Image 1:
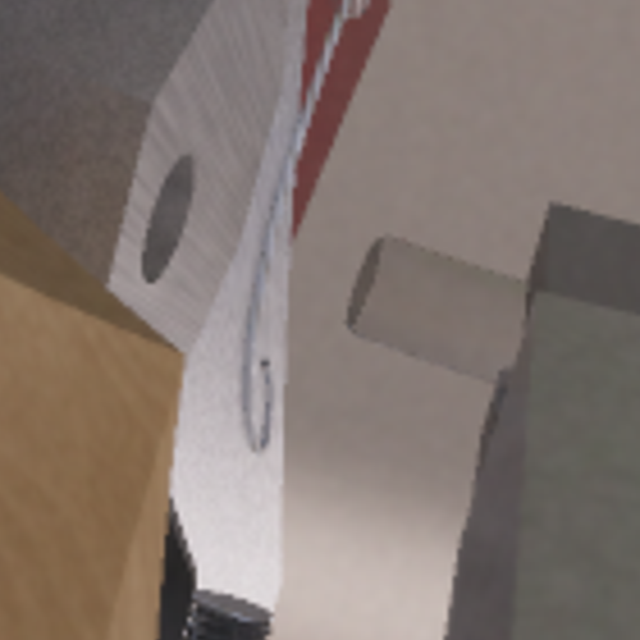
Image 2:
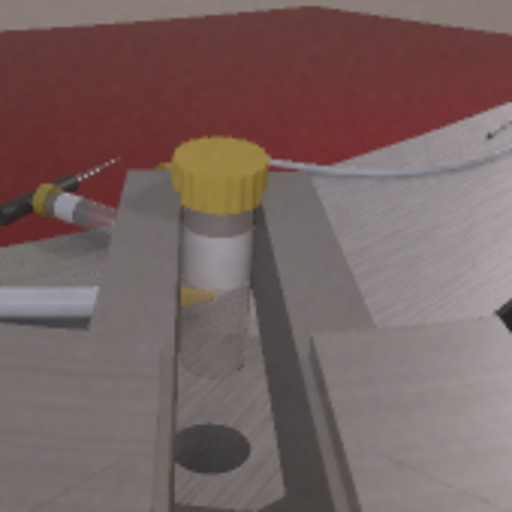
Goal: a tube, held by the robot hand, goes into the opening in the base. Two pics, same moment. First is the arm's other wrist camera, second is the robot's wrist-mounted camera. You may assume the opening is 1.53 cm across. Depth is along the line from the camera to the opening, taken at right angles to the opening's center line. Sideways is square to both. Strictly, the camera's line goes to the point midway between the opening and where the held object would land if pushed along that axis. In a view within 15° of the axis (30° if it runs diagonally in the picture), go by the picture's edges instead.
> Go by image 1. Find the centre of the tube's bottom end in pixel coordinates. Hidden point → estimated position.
[364, 282]
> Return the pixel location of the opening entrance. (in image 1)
[169, 218]
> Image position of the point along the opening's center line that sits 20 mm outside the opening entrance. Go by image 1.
[343, 277]
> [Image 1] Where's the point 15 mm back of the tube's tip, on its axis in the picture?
[498, 329]
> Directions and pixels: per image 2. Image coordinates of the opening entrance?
[209, 448]
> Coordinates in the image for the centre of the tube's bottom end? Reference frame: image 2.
[212, 359]
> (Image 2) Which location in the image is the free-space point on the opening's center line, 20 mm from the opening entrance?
[212, 369]
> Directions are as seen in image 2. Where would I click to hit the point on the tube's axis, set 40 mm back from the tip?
[220, 165]
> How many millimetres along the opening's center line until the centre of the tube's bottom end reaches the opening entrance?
22 mm
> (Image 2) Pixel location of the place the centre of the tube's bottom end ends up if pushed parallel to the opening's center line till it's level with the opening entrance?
[209, 447]
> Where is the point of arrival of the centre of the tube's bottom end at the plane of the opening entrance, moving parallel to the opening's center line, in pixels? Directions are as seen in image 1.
[169, 218]
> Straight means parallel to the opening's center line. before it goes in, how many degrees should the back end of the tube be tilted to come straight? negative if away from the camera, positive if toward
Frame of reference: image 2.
-6°
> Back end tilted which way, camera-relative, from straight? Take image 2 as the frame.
Toward the camera.
